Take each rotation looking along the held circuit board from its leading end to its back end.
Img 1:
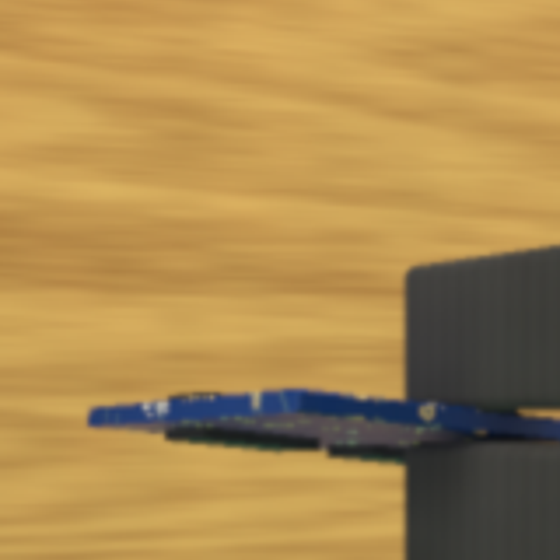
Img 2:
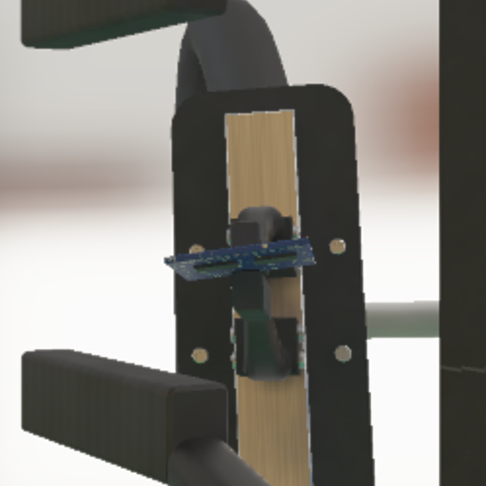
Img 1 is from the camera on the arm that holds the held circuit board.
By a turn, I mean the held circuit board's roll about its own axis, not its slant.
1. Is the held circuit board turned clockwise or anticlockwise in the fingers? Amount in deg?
6 deg anticlockwise

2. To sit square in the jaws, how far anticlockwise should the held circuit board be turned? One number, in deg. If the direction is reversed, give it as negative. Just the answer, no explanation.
-6
